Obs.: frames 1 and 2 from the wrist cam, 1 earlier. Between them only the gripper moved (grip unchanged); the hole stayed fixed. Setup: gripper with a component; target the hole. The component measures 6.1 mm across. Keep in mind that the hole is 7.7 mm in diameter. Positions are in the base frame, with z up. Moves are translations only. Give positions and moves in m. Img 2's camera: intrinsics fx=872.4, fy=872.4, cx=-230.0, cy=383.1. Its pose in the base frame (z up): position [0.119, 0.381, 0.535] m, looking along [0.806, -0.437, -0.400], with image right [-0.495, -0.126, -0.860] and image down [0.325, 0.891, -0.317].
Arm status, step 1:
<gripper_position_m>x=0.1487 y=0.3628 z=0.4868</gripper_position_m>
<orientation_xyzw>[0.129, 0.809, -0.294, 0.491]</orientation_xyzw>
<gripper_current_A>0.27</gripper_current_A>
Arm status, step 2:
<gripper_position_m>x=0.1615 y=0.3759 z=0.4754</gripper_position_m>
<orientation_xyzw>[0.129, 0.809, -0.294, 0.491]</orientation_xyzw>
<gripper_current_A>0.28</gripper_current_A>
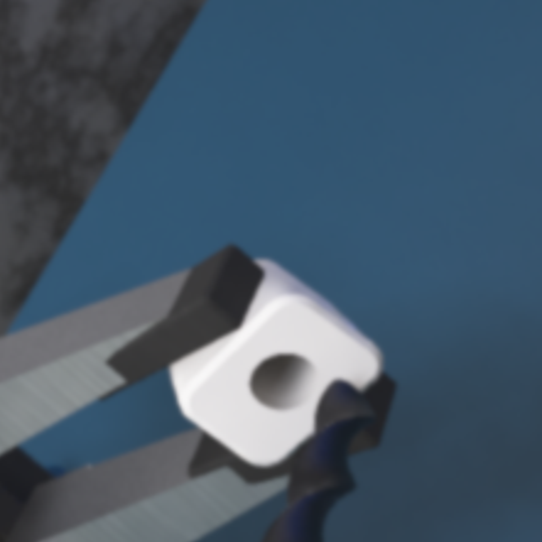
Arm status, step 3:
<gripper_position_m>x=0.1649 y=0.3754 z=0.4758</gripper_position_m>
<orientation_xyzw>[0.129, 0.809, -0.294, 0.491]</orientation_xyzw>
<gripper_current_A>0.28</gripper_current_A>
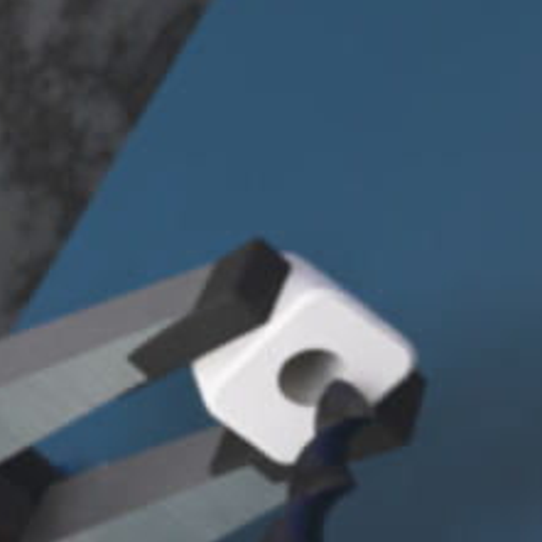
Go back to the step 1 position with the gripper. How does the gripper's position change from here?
x=-0.0162 y=-0.0126 z=0.0110
